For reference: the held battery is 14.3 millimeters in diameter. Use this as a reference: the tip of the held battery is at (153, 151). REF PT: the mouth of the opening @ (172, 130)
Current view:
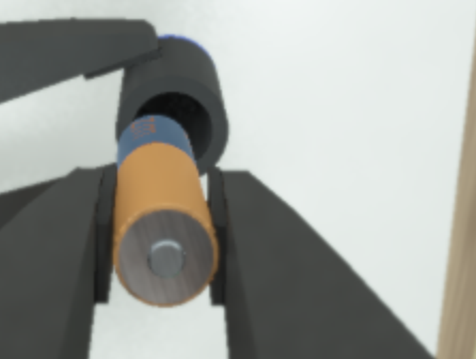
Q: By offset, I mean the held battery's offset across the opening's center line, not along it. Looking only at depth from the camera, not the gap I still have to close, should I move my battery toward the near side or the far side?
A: Toward the far side.
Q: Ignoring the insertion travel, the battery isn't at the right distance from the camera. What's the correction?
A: Move it farther from the camera.
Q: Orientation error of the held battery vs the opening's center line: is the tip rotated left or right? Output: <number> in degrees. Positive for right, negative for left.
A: -2
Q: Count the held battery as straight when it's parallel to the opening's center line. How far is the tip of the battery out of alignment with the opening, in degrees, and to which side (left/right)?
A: 2 degrees, left
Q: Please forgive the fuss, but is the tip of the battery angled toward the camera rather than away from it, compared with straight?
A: No
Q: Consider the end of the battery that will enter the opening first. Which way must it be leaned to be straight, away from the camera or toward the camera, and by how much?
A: Toward the camera, 6°
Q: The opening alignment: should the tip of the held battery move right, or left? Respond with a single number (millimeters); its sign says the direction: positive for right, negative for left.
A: 3.7
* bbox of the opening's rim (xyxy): [131, 91, 212, 169]
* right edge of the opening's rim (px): (212, 130)
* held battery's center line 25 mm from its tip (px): (158, 194)
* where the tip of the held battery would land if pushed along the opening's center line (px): (154, 127)
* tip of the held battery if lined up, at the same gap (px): (173, 154)
